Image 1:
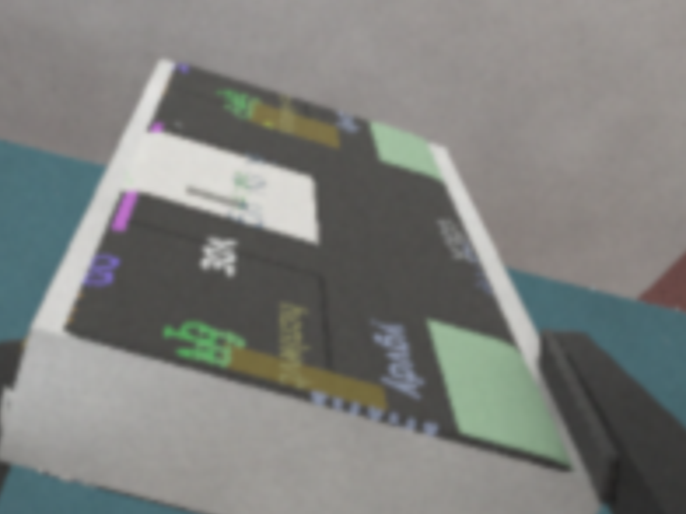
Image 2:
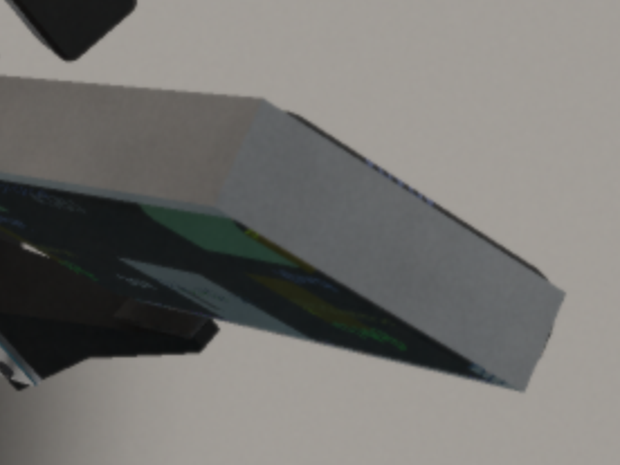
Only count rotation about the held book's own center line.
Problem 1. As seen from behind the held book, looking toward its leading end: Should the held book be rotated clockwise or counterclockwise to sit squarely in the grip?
counterclockwise

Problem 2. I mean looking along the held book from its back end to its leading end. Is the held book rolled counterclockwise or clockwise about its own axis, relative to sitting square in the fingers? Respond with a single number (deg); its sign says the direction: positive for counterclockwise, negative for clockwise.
-18.8

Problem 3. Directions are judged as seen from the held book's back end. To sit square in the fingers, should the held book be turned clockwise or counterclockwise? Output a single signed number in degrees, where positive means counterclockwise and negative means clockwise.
18.8

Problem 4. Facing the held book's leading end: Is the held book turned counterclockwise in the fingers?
yes
